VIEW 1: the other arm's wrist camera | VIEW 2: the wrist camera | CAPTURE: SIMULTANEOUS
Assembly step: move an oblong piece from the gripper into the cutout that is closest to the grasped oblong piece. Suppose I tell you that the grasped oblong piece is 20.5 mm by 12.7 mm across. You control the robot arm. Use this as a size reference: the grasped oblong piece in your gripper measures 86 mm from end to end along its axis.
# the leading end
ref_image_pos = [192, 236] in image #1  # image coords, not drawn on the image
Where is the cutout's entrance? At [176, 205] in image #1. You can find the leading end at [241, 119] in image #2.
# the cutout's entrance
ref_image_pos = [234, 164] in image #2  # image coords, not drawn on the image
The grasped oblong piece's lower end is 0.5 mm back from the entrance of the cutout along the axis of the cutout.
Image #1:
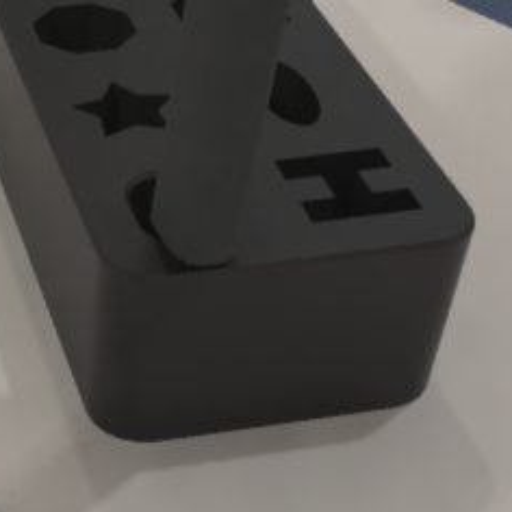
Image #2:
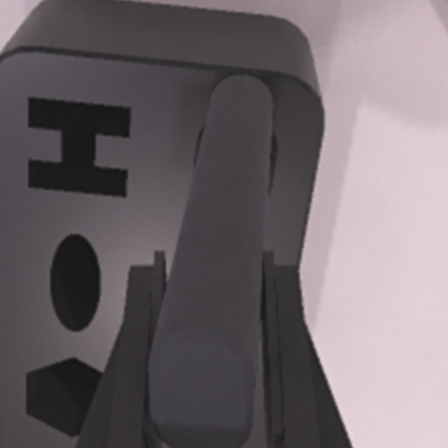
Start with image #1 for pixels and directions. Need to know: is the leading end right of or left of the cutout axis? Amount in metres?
Right, 0.0036 m

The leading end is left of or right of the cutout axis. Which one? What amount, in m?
Right, 0.0036 m
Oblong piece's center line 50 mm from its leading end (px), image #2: [223, 243]
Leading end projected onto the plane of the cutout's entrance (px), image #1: [191, 238]
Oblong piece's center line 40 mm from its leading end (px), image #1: [230, 31]

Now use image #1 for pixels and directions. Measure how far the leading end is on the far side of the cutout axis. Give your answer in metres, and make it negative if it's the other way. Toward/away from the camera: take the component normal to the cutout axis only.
-0.0104

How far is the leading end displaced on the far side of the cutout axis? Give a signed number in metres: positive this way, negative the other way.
-0.0104
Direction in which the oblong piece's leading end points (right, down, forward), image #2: [0.09, -0.48, 0.87]
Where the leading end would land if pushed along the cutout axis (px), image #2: [241, 118]

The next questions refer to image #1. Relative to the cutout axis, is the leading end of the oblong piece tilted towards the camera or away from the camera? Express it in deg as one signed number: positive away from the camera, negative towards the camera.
-1

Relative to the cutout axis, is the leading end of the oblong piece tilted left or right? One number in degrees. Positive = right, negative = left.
-3
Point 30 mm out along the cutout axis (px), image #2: [233, 237]

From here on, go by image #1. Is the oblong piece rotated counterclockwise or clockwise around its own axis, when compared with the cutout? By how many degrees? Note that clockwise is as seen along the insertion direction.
Counterclockwise, 6 degrees

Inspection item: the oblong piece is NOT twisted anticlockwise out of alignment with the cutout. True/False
False
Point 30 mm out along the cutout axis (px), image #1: [192, 58]

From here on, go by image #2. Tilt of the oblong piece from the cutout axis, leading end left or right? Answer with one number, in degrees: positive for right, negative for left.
3
